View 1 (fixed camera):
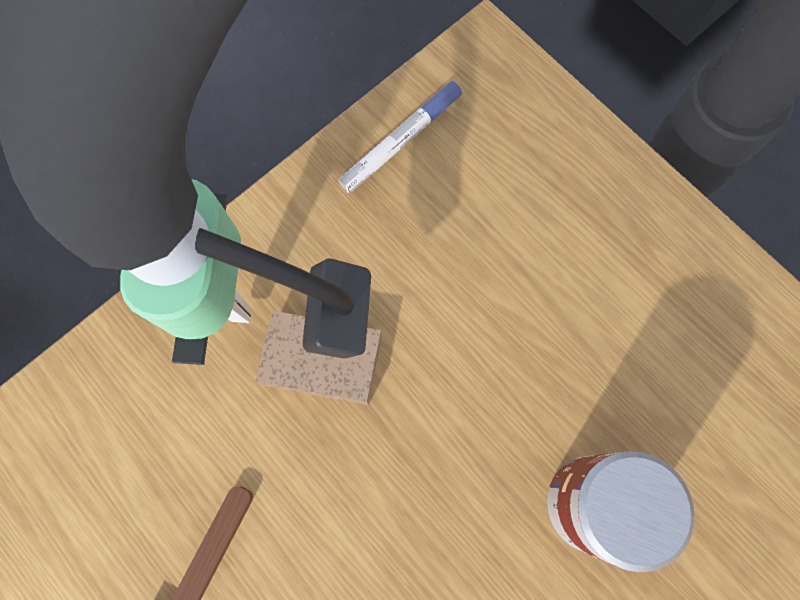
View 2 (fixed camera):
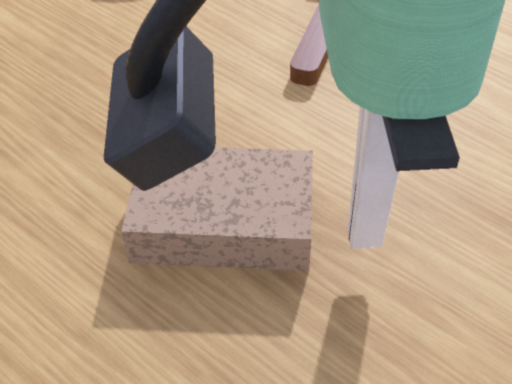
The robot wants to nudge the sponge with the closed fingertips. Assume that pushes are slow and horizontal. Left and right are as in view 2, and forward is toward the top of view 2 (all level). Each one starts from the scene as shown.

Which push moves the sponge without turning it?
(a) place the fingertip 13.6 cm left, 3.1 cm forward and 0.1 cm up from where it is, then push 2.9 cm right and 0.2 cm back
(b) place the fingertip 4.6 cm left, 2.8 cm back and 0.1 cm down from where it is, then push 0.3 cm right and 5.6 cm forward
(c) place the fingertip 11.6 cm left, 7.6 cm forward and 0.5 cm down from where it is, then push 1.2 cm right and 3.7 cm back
(a)

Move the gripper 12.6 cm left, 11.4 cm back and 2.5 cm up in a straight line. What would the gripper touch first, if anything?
Nothing

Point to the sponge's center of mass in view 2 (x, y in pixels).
(222, 205)

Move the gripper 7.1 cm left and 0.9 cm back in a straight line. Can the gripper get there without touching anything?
No

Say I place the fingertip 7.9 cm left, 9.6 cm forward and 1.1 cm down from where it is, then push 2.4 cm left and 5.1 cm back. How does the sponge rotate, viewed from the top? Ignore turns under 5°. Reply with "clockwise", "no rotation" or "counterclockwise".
counterclockwise

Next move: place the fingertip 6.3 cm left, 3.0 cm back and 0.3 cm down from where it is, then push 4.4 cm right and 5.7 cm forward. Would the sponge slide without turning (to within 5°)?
No.

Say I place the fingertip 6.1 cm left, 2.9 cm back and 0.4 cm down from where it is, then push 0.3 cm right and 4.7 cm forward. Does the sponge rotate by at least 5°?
Yes

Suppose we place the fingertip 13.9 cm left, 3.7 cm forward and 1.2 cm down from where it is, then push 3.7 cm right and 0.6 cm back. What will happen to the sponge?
It slides along with almost no turn.

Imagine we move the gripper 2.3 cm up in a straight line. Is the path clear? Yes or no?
Yes

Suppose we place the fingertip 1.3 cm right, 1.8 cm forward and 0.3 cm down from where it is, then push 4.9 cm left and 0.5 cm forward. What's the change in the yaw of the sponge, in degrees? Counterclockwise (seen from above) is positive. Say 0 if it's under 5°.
0

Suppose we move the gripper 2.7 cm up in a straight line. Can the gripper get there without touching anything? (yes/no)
yes
